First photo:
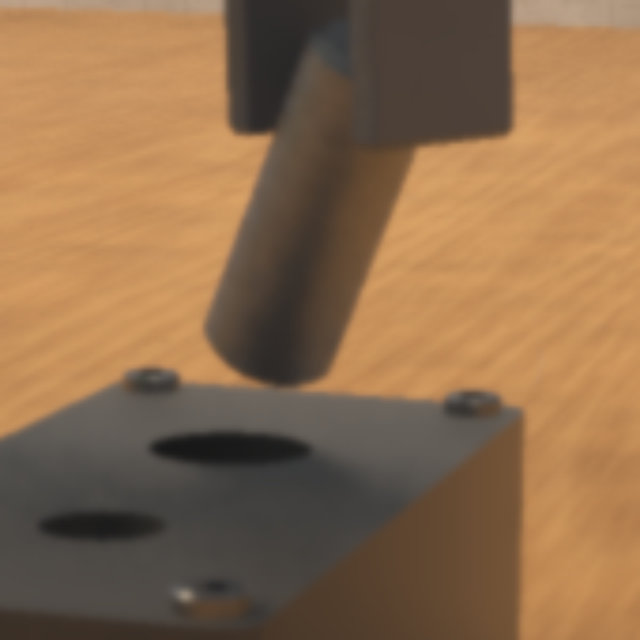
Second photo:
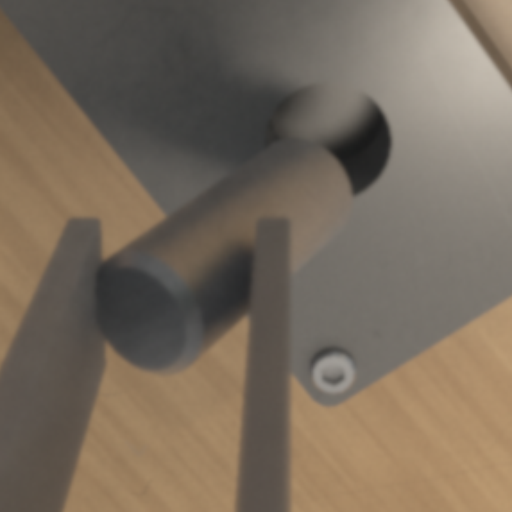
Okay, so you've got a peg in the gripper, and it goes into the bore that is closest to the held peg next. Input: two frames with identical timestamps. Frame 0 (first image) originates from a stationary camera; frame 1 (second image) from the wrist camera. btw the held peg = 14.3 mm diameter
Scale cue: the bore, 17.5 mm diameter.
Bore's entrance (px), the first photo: (230,448)
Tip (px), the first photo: (264,354)
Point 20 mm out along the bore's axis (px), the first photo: (232,261)
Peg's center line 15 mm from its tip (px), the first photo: (309,236)
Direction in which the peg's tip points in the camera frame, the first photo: [-0.32, 0.85, 0.42]
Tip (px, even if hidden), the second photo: (307,186)
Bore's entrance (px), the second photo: (328,142)
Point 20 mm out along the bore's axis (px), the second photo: (329,200)
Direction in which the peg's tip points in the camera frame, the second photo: [0.48, -0.24, 0.84]
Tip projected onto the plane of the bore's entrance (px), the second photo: (307,157)
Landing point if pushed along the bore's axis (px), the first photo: (262,450)
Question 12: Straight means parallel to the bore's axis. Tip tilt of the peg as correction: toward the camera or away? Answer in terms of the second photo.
As correction, the tip should be tilted 2° away from the camera.
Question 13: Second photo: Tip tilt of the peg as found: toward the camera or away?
As found, the tip is tilted 2° toward the camera.
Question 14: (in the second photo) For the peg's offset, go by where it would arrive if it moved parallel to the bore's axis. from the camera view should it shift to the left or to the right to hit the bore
to the right
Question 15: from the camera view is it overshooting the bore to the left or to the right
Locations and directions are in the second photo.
to the left
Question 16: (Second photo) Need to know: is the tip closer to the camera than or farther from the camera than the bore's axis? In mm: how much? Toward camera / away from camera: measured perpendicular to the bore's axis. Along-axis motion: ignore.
2.2 mm farther
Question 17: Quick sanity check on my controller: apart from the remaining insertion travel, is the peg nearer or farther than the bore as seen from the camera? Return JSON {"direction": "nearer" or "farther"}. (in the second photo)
{"direction": "farther"}
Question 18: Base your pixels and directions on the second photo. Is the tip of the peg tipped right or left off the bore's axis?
Right
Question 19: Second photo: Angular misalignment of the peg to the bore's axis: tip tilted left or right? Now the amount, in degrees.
27° right
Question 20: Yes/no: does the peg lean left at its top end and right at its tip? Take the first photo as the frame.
no
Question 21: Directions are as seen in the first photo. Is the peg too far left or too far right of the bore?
right
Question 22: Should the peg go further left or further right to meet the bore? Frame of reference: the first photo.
left
